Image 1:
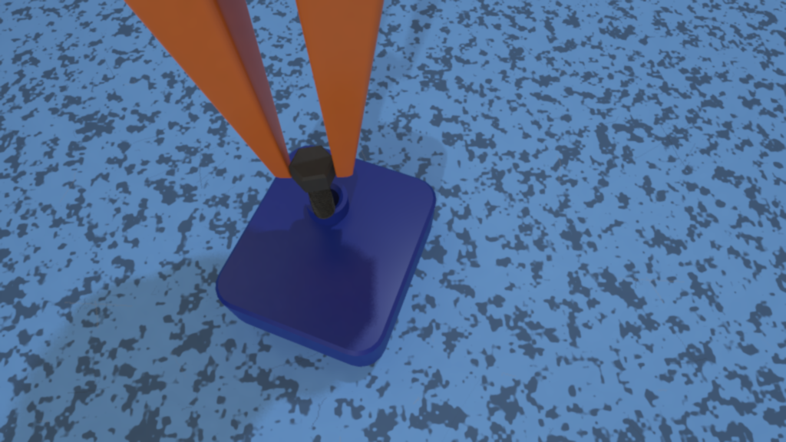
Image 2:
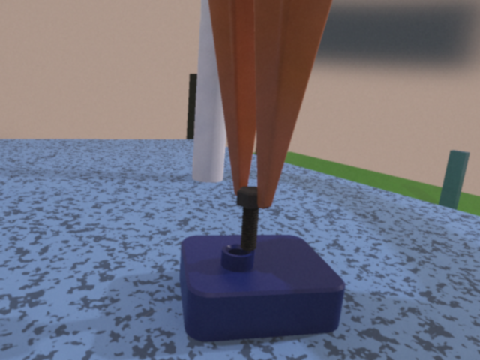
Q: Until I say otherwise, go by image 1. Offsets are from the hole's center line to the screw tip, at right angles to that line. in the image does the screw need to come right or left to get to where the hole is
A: right

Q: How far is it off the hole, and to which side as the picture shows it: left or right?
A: 2 mm to the left

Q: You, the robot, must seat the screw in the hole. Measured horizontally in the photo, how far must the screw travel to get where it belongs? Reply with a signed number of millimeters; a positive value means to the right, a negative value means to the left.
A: +2 mm

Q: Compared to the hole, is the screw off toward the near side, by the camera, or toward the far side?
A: Toward the near side, 7 mm.

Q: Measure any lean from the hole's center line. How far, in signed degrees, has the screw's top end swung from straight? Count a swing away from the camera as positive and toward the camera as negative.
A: +2°

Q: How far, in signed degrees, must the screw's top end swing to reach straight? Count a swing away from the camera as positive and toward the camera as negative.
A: -2°

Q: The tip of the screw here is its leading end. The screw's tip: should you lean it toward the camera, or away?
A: away
